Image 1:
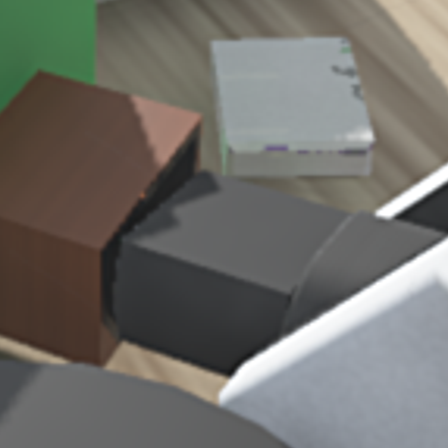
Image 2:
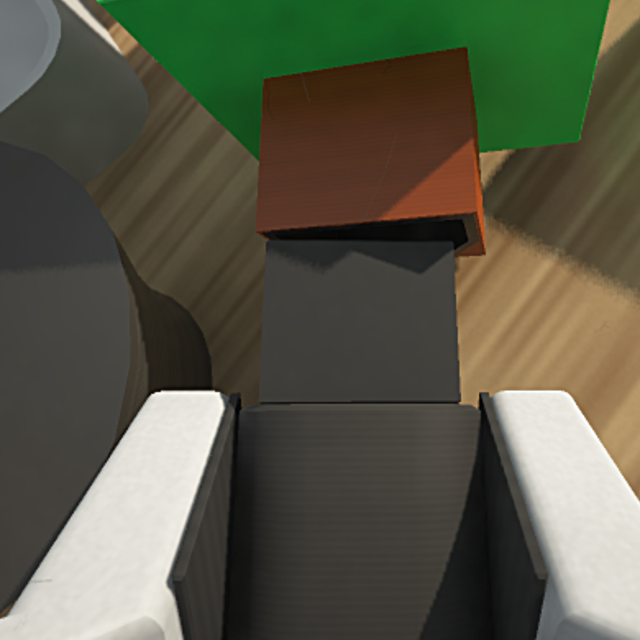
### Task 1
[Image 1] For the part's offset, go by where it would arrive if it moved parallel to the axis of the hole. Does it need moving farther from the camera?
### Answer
Yes.
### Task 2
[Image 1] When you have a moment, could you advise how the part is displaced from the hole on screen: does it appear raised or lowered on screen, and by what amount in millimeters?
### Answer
Lowered, 1 mm
